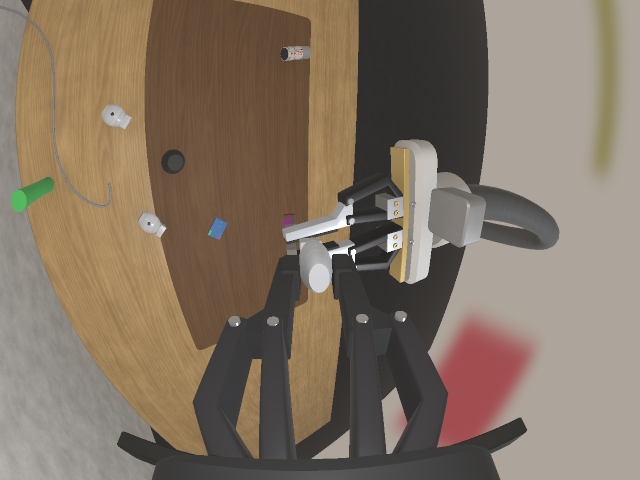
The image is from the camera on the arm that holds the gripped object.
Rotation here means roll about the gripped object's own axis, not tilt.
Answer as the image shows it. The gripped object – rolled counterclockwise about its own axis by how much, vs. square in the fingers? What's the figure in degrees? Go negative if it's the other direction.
1
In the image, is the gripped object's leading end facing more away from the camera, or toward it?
away
